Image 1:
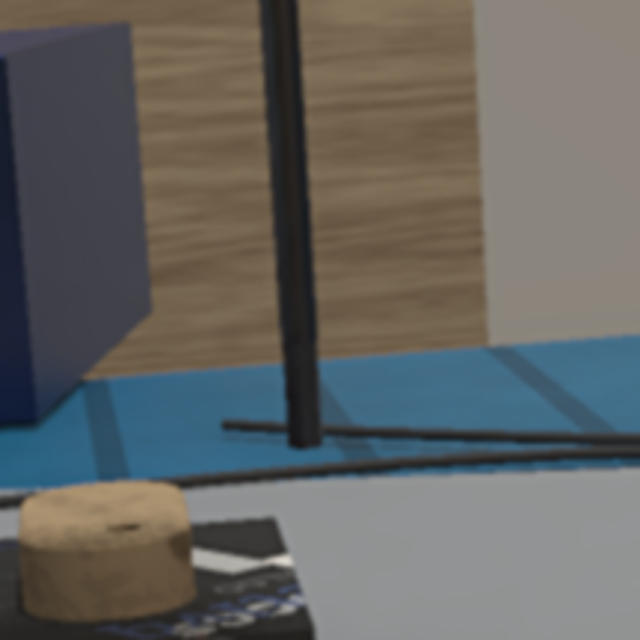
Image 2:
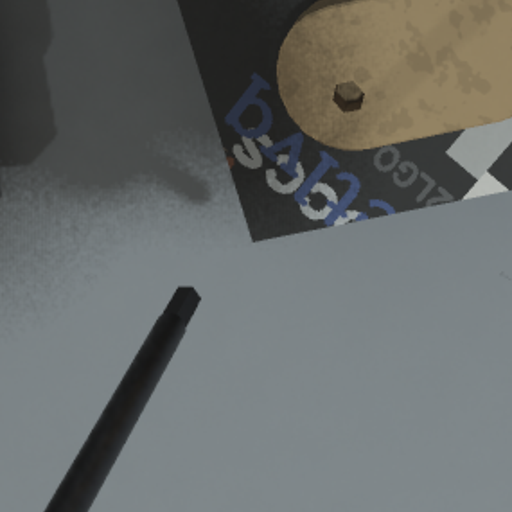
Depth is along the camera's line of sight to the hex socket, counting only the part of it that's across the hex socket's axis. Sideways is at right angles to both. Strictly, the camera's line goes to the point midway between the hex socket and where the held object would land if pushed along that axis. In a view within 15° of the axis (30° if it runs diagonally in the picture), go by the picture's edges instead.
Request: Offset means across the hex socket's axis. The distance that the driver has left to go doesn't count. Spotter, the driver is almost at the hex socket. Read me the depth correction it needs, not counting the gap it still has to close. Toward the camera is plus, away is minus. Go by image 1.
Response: -24 mm

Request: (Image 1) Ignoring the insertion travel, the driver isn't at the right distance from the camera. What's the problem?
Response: It's too close to the camera.

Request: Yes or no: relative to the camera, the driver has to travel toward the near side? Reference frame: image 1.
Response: No

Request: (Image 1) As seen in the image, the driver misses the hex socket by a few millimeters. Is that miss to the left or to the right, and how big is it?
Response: To the right, 18 mm

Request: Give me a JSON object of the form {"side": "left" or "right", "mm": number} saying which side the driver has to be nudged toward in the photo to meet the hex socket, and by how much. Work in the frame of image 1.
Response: {"side": "left", "mm": 18}
